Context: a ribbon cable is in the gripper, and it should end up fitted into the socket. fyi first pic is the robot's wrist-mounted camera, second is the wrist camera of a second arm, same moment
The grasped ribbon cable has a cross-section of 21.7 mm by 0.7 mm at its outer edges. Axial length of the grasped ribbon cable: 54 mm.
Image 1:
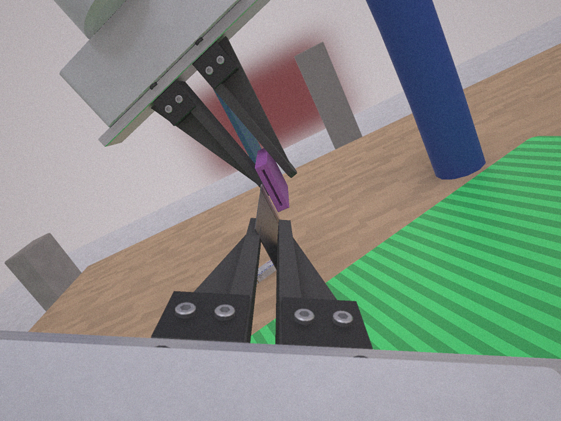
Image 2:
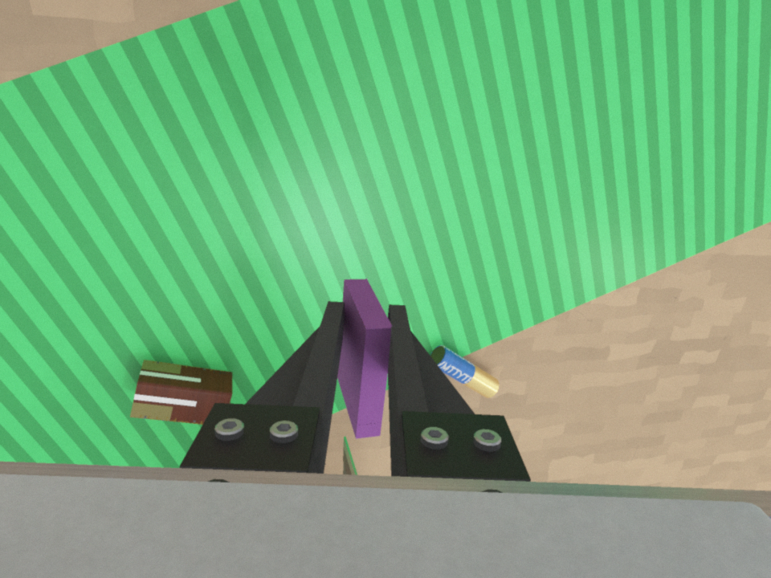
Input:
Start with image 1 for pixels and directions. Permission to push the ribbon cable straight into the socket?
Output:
Not yet. Swing the ribbon cable's rear end 4 degrees away from the viewer, pivoting on its leading end. Then guide it straight in.
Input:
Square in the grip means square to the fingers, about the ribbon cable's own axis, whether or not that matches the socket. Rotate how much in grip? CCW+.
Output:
-29°
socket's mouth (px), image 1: (272, 188)
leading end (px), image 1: (271, 203)
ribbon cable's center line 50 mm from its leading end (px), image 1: (269, 250)
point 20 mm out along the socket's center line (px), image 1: (271, 203)
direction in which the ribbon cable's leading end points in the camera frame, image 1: [-0.01, -0.33, 0.95]
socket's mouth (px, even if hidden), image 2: (357, 405)
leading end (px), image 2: (351, 458)
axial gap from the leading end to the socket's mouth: 20.7 mm
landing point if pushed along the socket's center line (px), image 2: (356, 405)
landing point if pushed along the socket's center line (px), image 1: (272, 188)
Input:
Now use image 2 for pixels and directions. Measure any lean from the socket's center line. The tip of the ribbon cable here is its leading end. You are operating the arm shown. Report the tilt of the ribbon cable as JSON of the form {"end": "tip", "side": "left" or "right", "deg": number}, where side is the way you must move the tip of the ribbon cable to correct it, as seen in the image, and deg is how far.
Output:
{"end": "tip", "side": "right", "deg": 3}
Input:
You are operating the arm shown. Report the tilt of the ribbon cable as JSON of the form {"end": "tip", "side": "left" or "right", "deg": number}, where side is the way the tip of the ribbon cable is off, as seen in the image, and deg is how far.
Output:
{"end": "tip", "side": "left", "deg": 3}
